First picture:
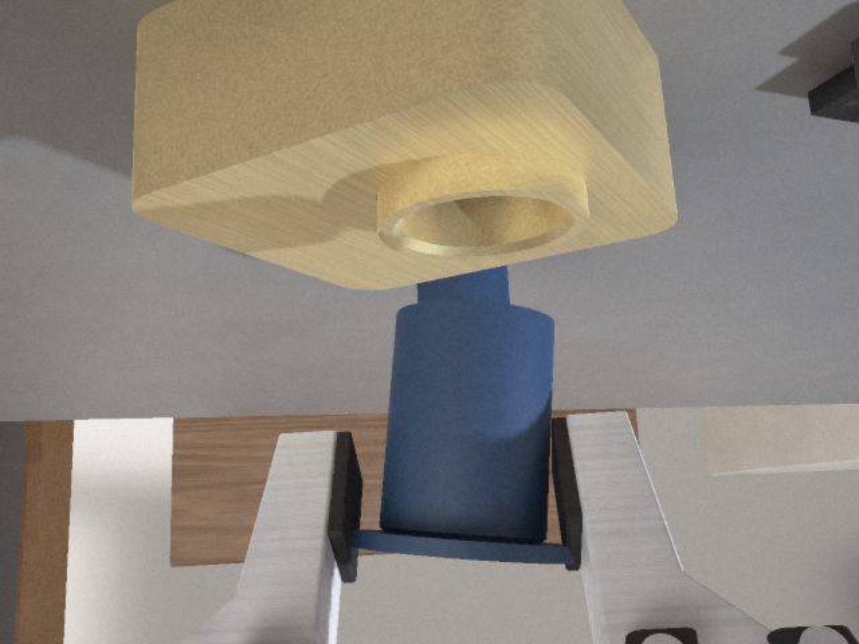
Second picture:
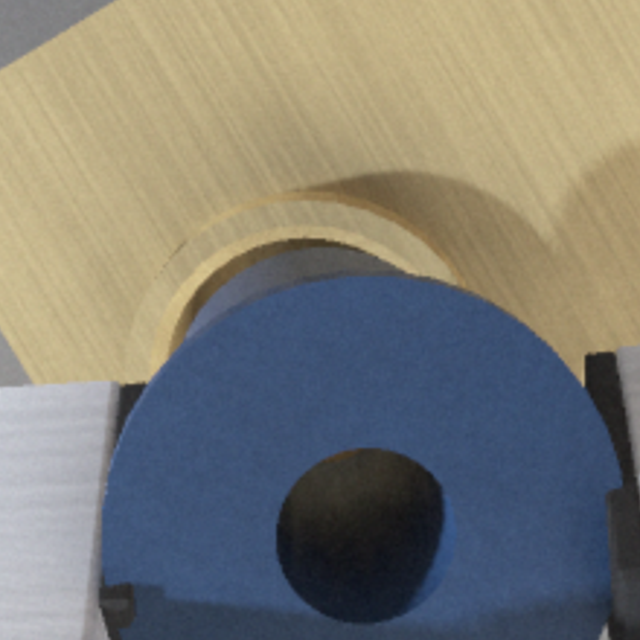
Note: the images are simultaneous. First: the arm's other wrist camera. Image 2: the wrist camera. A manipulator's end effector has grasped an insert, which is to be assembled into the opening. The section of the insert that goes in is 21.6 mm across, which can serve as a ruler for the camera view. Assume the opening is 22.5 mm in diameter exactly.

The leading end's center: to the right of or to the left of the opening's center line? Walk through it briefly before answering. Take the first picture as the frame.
Leading end at (475, 320), opening at (482, 229)
Gap along the axis ≈ 12.3 mm
Pushed straight in, it lands at (469, 234)
Its miss has a component of 13.7 px to the left
Scale that way ≈ 7.23 px/mm
Offset = 13.7 / 7.23 = 1.9 mm
Answer: Left
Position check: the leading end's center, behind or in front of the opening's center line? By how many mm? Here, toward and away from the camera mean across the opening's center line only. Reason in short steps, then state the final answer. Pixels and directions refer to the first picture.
The first picture: leading end at (475, 320), opening at (482, 229)
The second picture: leading end at (322, 395), opening at (306, 381)
Let g be the gap along the axis, d the offset away from the first picture's camera, and s the offset to the right in the first picture
s ≈ -1.9 mm
In the first picture it looks 12.2 mm out along the axis: 0.95 g + 0.32 d = 12.2
In the second picture it looks 0.7 mm out along the axis: 0.25 g - 0.93 d + 0.26 s = 0.7
Solving: g = 12.2 mm, d = 2.0 mm
Answer: Behind, 2.0 mm
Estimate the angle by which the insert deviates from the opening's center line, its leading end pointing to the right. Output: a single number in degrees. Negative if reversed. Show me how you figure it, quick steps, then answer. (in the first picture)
Leading end at (475, 320)
30 mm back along its center line: (461, 547)
If it were straight, that would be at (489, 548)
The difference has a component of 27.8 px to the left
At about 7.81 px/mm, that's 27.8 / 7.81 = 3.6 mm
Its rear end leans asin(3.6 / 30) = 7° that way, so its leading end points to the right
Answer: 7
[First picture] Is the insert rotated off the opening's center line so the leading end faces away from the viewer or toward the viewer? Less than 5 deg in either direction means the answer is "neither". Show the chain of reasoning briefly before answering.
If it were straight, the insert would be seen about 77° from end-on
It's seen about 77° from end-on
Its rear end leans 77 - 77 = 0°
Answer: neither
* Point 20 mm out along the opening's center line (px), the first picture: (492, 373)
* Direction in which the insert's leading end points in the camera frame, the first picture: [0.07, -0.97, 0.23]
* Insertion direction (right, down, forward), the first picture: [-0.05, -0.97, 0.23]
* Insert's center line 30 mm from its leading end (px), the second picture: (364, 532)
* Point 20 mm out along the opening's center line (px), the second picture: (292, 453)
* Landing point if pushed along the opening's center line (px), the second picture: (328, 356)
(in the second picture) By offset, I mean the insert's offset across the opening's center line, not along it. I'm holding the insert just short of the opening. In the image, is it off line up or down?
up
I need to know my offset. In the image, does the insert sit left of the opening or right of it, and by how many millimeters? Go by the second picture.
Right of it, 1.7 mm
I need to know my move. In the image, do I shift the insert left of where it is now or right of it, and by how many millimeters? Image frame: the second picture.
Left of it, 1.7 mm
